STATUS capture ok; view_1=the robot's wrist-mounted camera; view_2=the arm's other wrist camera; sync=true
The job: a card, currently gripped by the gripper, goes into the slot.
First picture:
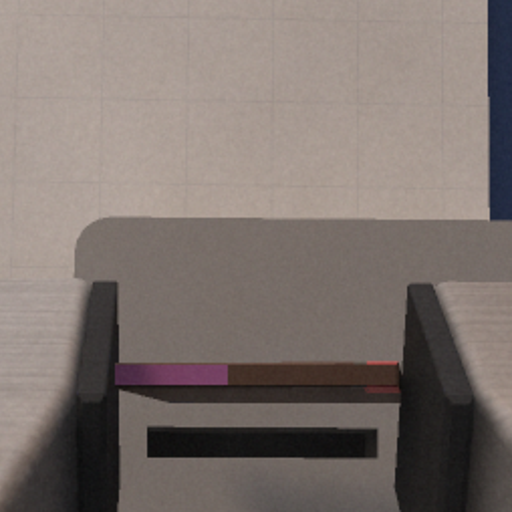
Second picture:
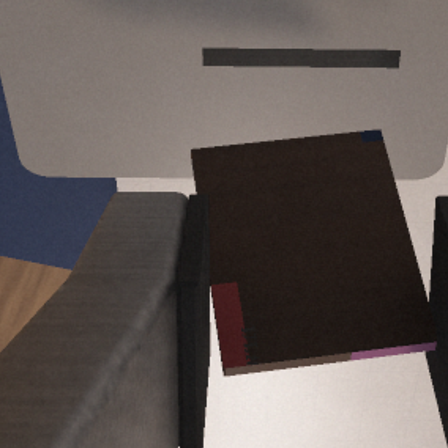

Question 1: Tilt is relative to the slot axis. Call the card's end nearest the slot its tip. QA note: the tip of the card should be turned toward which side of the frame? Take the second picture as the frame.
Right
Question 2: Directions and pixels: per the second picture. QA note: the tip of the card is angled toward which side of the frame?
Left
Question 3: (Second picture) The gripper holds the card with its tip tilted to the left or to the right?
The tip is tilted to the left.
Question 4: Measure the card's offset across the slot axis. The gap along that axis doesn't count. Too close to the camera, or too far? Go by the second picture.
Too far.
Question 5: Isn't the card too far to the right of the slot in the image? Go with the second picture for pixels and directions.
No
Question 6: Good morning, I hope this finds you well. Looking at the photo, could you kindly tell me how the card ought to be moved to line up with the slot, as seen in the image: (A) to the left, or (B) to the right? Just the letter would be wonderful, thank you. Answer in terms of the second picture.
B
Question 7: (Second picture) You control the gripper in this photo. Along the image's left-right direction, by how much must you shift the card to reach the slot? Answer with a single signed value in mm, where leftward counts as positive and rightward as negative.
-2.1 mm
